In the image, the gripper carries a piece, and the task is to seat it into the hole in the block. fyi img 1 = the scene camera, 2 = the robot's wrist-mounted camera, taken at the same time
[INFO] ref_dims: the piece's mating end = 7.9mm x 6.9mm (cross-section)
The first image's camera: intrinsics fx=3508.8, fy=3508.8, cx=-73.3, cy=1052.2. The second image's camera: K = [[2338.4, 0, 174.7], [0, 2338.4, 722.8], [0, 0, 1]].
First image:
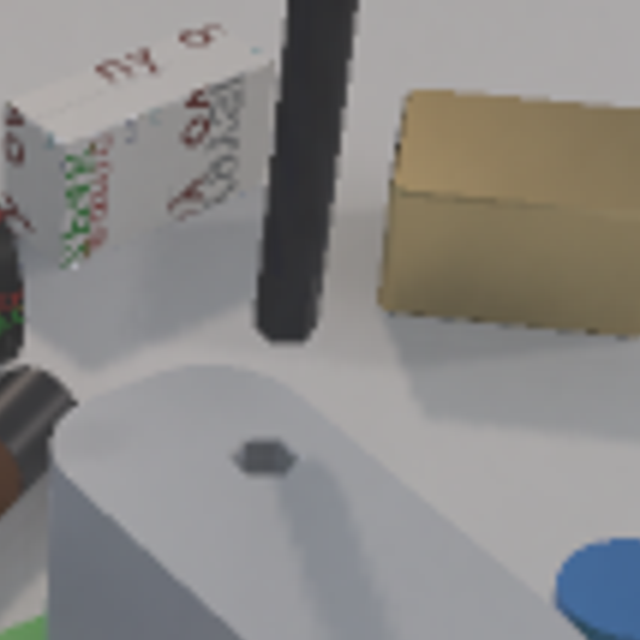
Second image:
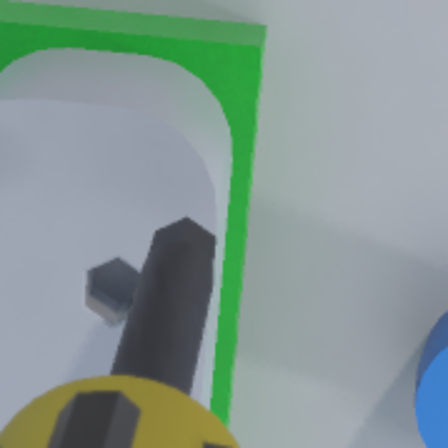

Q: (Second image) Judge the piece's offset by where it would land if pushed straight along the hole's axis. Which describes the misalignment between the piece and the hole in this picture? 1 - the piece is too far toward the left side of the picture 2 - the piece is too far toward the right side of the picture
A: 2

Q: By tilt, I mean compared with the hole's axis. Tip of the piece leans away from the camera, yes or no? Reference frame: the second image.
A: No

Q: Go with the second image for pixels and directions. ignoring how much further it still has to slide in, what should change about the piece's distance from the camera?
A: make it farther

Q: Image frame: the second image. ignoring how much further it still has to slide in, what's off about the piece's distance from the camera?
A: it's too close

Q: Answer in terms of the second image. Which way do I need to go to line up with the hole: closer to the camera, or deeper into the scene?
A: Deeper into the scene.
